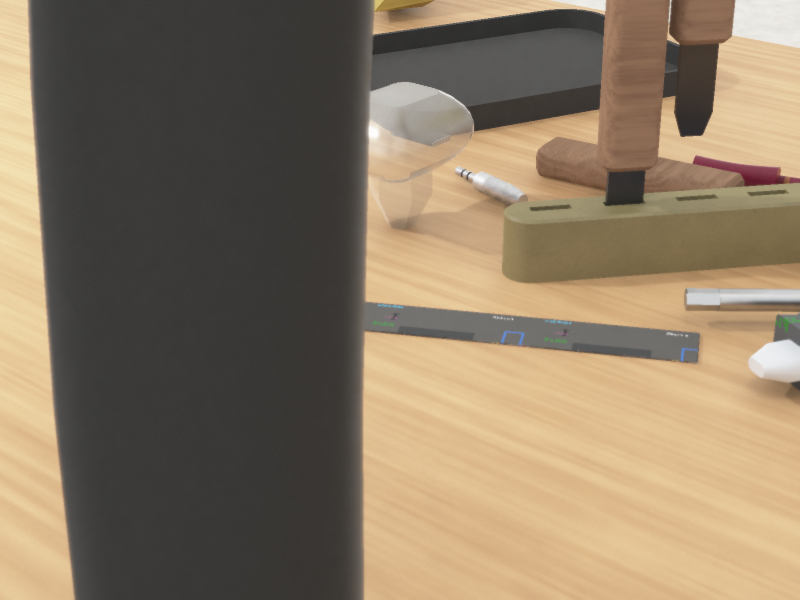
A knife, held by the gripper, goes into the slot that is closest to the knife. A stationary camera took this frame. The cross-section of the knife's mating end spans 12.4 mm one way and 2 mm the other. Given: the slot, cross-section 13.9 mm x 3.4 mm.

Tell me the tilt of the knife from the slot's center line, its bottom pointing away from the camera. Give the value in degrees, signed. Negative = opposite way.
0
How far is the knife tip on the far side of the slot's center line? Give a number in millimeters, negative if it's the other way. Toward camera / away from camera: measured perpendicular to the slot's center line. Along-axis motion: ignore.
0
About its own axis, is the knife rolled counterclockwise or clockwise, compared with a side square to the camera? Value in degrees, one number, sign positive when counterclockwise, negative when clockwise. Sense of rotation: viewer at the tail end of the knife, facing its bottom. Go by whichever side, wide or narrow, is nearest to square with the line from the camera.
21
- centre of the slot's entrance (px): (696, 197)
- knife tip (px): (691, 135)
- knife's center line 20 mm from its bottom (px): (696, 76)
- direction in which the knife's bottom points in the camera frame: [0.01, 0.90, 0.44]
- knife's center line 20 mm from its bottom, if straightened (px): (696, 76)
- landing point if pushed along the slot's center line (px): (685, 196)
